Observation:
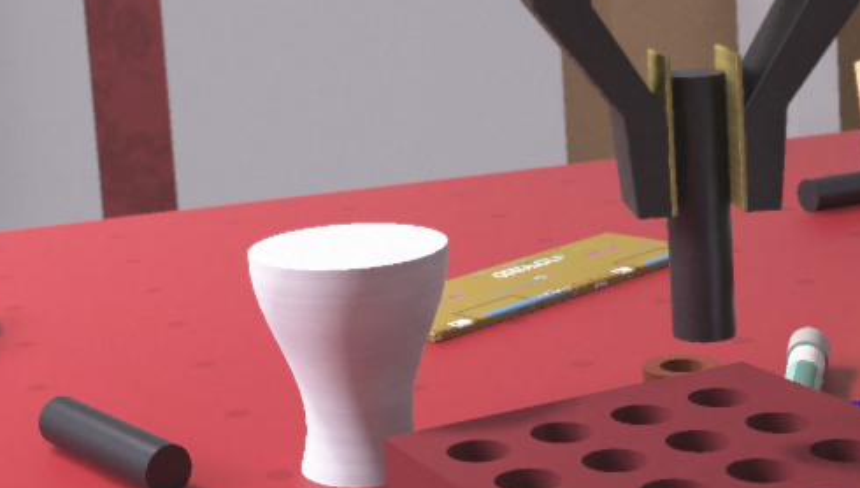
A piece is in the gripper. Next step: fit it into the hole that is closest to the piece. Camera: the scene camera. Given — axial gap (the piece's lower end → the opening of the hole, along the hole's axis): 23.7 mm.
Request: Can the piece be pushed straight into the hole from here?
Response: No. Move the piece 2.2 mm left and 0.8 mm towards the camera. Then guide it straight in.
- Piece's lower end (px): [704, 333]
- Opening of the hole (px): [698, 441]
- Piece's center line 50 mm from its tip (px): [693, 104]
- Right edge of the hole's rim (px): [732, 441]
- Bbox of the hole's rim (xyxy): [664, 430, 732, 452]
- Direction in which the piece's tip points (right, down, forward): [0.08, 0.99, 0.12]
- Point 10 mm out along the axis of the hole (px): [696, 396]
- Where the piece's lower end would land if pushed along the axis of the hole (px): [708, 439]
